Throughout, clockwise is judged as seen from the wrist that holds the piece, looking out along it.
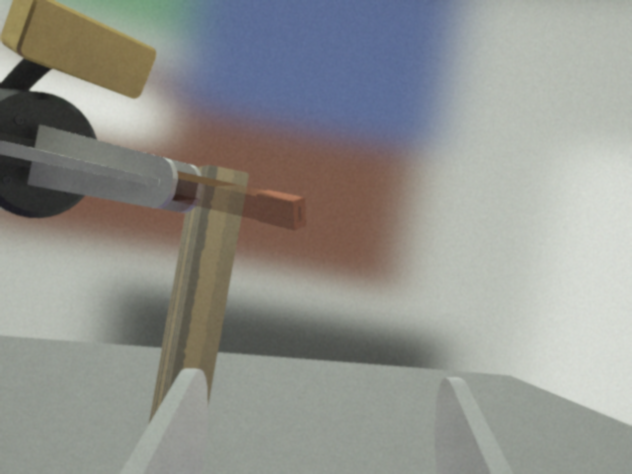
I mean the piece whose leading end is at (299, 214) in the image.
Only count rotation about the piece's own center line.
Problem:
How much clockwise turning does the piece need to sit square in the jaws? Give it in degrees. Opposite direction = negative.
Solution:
-22
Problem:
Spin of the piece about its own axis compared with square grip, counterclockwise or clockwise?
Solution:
Clockwise
